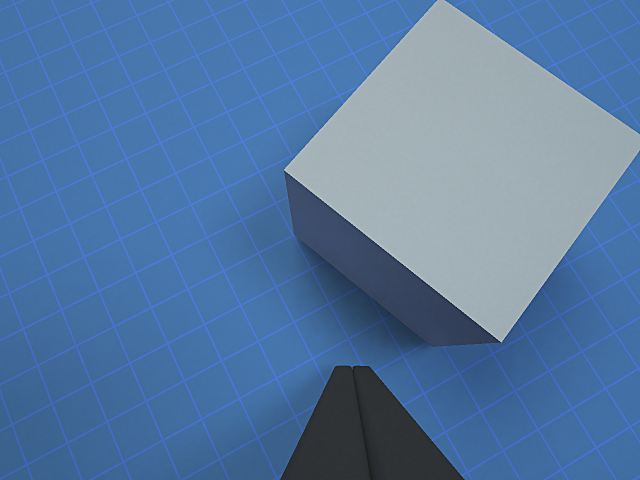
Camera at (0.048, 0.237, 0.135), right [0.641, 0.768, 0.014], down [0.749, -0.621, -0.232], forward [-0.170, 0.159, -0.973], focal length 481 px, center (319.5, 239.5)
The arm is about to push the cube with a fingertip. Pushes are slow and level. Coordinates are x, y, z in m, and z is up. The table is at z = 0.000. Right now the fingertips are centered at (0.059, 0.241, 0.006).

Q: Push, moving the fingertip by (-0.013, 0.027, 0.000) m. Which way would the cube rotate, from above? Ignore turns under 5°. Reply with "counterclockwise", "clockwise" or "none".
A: none

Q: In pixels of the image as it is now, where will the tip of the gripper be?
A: (395, 273)

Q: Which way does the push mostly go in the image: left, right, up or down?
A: up

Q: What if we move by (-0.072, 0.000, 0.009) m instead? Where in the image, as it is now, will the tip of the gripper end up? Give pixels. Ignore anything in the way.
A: (177, 161)

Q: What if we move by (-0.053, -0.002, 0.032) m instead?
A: (193, 188)

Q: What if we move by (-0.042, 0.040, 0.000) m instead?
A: (362, 166)
